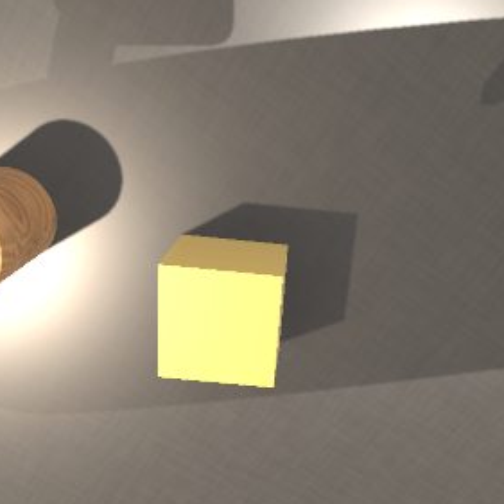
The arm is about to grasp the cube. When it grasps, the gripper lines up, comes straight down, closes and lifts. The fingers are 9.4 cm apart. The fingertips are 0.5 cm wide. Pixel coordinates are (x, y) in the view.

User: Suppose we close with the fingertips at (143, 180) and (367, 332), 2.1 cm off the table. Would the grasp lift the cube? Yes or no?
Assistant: No
